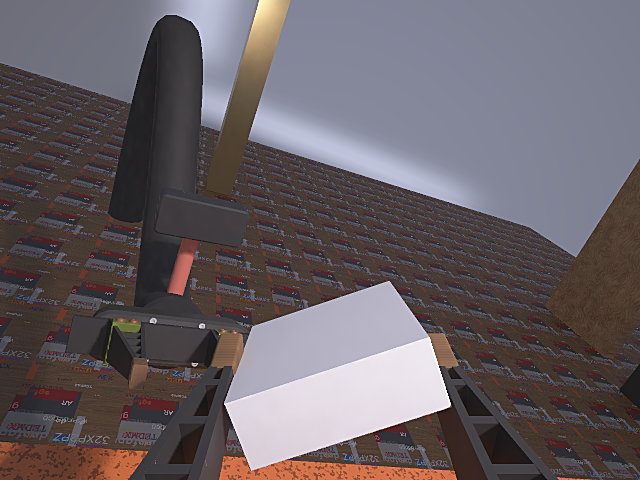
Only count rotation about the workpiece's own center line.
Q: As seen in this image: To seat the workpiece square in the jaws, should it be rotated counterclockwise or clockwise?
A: Clockwise
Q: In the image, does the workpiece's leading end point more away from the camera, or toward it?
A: Away
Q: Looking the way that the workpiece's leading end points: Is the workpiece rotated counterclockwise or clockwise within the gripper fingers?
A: Counterclockwise
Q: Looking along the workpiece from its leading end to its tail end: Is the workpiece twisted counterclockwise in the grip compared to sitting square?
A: No
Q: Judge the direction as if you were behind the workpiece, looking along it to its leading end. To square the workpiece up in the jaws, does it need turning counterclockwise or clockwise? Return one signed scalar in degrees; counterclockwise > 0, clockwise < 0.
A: -19
